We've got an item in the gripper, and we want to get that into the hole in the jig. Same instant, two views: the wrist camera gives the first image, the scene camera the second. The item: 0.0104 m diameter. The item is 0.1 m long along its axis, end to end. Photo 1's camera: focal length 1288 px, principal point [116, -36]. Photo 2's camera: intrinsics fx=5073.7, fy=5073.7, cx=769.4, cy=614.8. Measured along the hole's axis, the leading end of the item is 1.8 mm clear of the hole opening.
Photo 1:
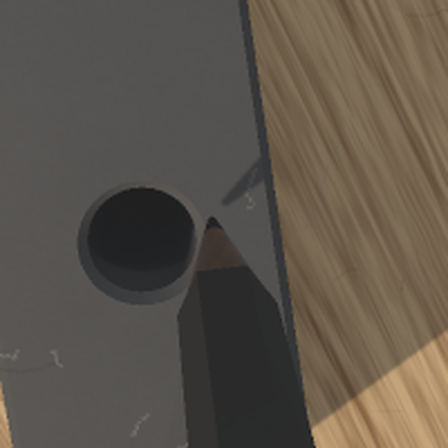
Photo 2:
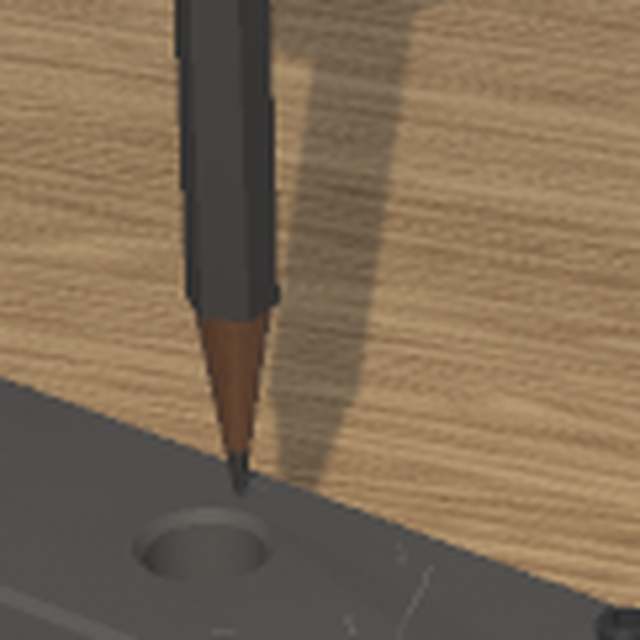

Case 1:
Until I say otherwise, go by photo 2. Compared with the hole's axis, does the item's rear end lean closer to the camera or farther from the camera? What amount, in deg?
1° closer
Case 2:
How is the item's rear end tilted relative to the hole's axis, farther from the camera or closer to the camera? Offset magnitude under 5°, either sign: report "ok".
ok
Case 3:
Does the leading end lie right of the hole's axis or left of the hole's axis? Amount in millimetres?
4.1 mm right
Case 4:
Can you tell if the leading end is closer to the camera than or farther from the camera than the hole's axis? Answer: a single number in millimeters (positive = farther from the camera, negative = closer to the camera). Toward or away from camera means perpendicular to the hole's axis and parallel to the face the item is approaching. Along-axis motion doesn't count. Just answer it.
8.2
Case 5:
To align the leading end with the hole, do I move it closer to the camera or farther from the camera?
closer
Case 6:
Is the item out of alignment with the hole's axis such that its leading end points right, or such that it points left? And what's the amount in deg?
1° left
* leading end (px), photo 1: [211, 220]
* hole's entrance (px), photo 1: [142, 243]
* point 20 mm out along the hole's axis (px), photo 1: [145, 311]
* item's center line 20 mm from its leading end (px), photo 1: [224, 290]
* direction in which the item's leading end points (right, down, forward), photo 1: [0.01, -0.17, 0.98]
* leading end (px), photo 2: [239, 491]
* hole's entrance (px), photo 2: [204, 545]
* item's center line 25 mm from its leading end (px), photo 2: [232, 296]
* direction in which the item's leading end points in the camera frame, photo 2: [-0.03, 0.84, 0.55]
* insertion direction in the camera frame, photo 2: [-0.01, 0.85, 0.53]
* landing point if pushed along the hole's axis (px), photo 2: [239, 505]
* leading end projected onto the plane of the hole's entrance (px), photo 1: [210, 215]
